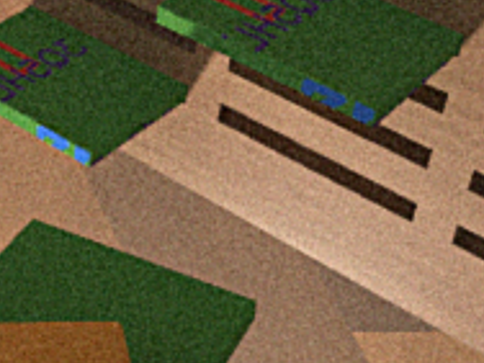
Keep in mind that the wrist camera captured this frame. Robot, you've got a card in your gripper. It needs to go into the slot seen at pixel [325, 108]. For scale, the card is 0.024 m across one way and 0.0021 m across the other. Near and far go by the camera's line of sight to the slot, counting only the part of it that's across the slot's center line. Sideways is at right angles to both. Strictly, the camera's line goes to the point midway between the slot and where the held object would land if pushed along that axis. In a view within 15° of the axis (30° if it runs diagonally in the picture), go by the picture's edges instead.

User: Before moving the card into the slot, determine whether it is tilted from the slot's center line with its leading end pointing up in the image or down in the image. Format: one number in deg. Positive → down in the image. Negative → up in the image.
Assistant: -8
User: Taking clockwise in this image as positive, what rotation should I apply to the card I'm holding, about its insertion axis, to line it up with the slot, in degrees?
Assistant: +6°
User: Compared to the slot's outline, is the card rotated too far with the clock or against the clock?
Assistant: against
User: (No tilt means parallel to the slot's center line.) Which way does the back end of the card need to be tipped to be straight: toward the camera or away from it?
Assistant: The back end needs to be tipped away from the camera.
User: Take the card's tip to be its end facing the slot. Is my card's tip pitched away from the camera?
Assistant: Yes.
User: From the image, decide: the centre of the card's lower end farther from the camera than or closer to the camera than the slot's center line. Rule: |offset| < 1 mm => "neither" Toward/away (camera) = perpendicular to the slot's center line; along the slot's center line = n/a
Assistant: farther
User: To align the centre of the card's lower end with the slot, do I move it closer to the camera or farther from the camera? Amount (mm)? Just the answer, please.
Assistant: 8.2 mm closer
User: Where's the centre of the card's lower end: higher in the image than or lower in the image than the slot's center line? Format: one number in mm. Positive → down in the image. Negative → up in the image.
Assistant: 0.5
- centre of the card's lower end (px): (140, 265)
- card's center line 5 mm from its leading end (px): (118, 292)
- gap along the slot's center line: 28.9 mm
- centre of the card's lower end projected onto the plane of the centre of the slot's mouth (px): (283, 147)
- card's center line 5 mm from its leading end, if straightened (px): (111, 289)
